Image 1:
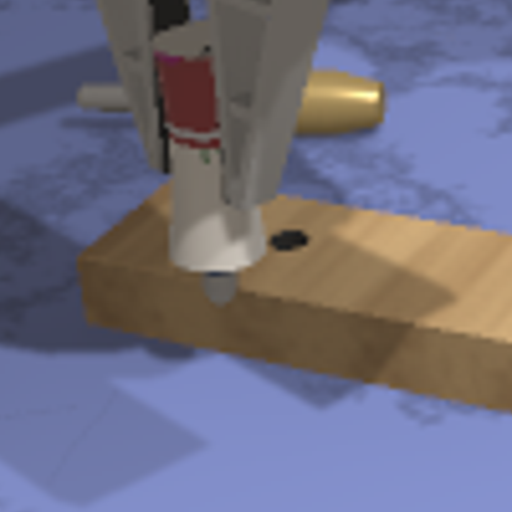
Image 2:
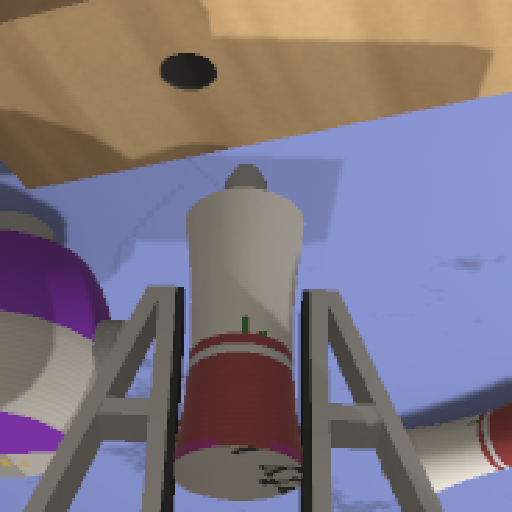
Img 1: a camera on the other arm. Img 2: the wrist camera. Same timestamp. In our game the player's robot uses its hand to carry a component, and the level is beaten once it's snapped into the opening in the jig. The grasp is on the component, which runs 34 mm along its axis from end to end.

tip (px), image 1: (221,298)
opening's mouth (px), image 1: (288,240)
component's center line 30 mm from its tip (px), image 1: (205,70)
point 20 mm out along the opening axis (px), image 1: (274,97)
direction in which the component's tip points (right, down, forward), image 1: [0.04, 0.91, 0.42]
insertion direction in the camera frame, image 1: [0.08, 0.89, 0.45]
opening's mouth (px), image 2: (188,72)
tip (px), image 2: (246,171)
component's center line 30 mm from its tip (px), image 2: (238,434)
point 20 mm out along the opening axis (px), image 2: (176,256)
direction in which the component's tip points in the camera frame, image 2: [0.03, -0.84, 0.55]
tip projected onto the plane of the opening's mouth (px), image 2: (246,170)
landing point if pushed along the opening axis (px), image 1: (221,300)
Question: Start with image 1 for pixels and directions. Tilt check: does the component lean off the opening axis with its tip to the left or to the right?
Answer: left
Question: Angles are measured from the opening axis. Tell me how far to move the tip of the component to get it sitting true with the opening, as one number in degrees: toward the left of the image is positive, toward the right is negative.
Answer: -3°
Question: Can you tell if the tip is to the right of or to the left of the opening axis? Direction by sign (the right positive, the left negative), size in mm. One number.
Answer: -9.1
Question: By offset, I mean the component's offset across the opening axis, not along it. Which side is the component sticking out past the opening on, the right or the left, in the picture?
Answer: left
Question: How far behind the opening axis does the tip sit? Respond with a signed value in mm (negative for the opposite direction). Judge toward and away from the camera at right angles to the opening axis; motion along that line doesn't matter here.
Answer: -13.6
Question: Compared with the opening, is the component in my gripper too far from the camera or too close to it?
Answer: It's too close to the camera.
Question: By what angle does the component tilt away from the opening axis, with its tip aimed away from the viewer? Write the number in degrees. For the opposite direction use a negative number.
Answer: -2
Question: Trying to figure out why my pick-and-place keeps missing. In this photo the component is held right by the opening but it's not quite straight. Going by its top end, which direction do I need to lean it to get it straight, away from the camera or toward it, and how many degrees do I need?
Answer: Toward the camera, 2°
